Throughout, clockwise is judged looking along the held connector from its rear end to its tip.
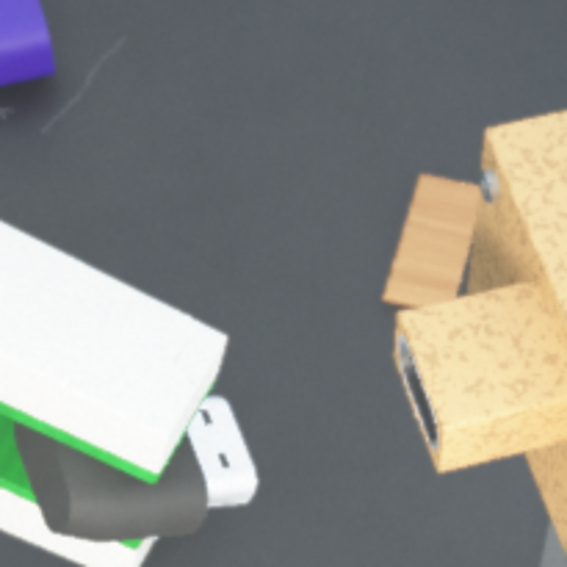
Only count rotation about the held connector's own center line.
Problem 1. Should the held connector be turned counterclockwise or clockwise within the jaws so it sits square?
Counterclockwise
